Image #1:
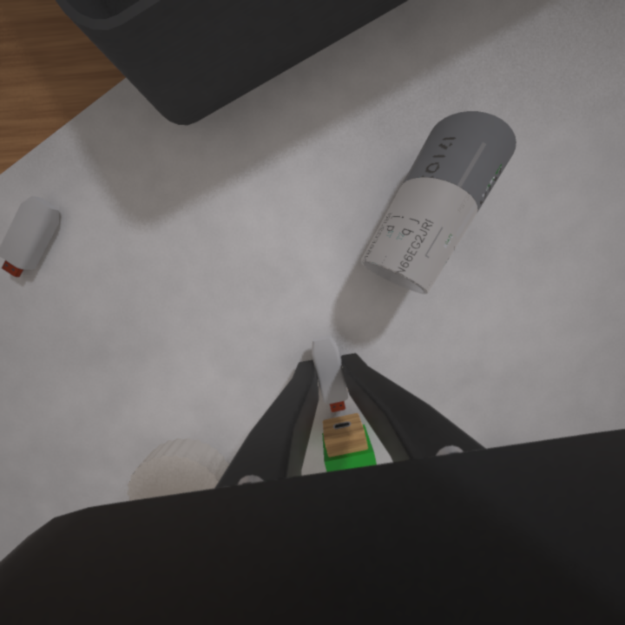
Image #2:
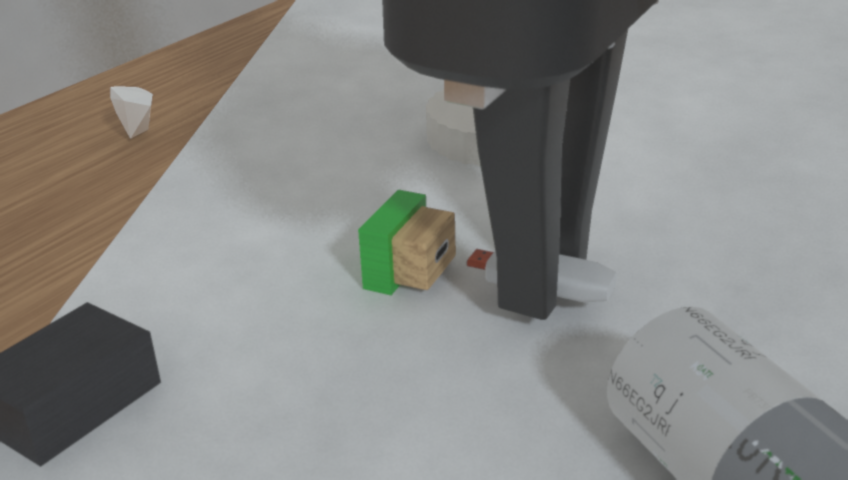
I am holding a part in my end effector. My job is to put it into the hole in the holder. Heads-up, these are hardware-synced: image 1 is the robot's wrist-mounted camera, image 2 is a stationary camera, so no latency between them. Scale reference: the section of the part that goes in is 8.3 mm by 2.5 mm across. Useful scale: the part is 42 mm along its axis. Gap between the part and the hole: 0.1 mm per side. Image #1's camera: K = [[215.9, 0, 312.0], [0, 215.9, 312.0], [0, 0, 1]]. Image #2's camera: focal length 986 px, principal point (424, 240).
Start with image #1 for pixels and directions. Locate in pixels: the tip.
(338, 410)

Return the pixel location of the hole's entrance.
(342, 425)

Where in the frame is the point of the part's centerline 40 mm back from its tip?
(322, 341)

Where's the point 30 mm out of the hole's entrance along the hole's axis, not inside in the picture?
(330, 376)

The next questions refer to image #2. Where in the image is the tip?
(471, 257)

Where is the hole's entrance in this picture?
(441, 250)

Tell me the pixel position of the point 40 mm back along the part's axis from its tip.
(604, 285)

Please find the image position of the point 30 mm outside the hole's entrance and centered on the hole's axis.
(538, 270)

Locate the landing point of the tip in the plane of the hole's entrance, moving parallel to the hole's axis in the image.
(441, 251)

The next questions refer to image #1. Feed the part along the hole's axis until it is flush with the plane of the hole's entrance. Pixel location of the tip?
(342, 425)

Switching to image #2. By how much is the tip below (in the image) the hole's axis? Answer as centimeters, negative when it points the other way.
0.01

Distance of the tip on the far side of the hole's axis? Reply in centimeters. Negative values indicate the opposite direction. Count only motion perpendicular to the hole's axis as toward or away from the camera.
0.00

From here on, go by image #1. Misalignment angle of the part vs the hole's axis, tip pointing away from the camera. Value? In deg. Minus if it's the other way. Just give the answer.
0
